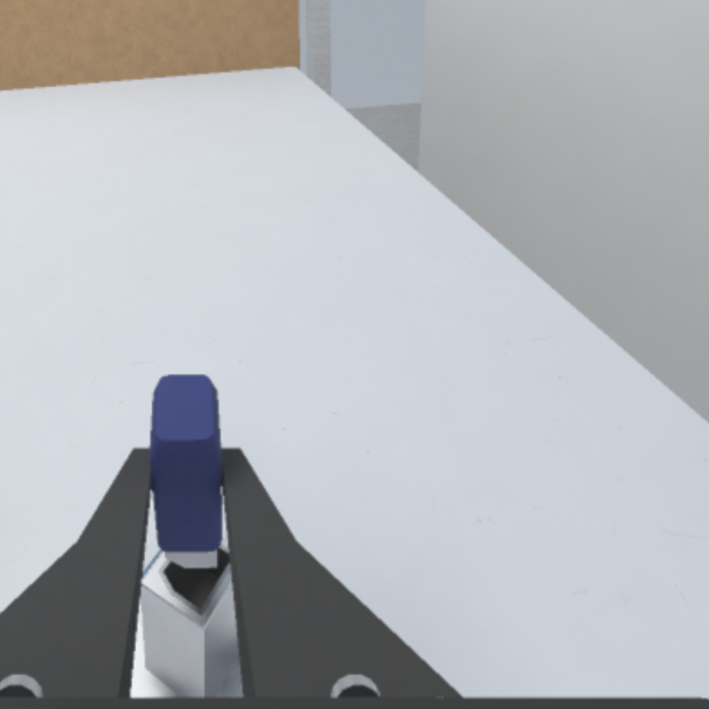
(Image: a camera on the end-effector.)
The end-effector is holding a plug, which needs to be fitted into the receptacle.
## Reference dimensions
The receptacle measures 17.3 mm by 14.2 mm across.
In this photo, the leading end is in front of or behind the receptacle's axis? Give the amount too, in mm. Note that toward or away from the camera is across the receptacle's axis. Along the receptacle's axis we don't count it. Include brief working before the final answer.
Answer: Leading end at [190, 535], receptacle at [195, 567]
Gap along the axis ≈ 11.5 mm
Pushed straight in, it lands at [191, 564]
Its miss has a component of 3.1 px away from the viewer
Scale that way ≈ 3.53 px/mm
Offset = 3.1 / 3.53 = 0.9 mm
So: 0.9 mm behind
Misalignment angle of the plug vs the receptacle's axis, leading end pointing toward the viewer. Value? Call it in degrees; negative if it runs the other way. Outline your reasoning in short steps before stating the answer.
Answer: Leading end at [190, 535]
50 mm back along its center line: [184, 409]
If it were straight, that would be at [188, 389]
The difference has a component of 19.0 px toward the viewer
At about 3.03 px/mm, that's 19.0 / 3.03 = 6.3 mm
Its tail end leans asin(6.3 / 50) = 7° that way, so its leading end points away from the viewer
So: -7
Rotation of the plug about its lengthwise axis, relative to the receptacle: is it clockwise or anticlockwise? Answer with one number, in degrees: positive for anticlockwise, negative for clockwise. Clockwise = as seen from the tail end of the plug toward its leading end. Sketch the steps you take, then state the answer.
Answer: Across its leading end, its midline runs from [165, 536] to [215, 535]
Matched to the receptacle, that would run from [170, 522] to [211, 549]
So it's rolled about 34° anticlockwise
So: 34
